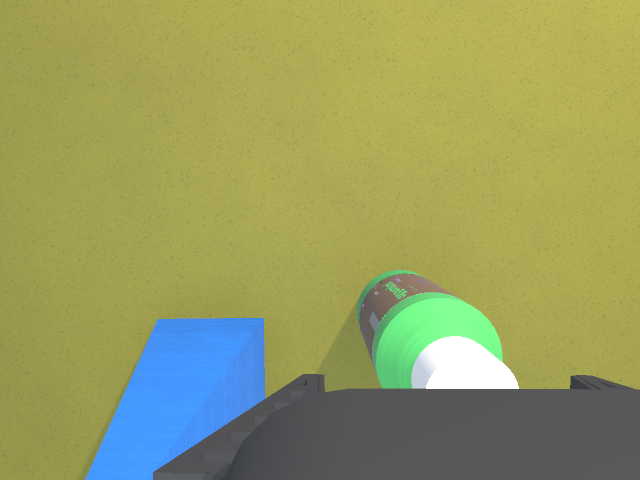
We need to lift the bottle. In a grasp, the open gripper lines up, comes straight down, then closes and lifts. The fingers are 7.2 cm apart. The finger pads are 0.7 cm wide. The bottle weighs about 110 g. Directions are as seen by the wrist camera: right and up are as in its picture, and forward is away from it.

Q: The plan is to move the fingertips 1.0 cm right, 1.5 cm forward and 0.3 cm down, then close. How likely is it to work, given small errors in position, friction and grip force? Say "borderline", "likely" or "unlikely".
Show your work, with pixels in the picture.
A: Open fingertips: (352, 379) and (570, 380)
Their height above the table: 9.1 cm
Way in: clear.
The fingers overlap it by 1.6 cm from their tips.
Width at the pads: 2.8 cm
Once gripped, the pads press on it head-on.
Weight: about 110 g
Center of mass: (420, 337), 0.1 cm horizontally from the middle of where it's gripped
The pads can hold that.
Answer: likely

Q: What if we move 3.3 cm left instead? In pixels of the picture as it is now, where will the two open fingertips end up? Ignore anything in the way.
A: (209, 385) and (455, 386)

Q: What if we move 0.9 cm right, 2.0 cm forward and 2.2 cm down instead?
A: (349, 429) and (559, 430)
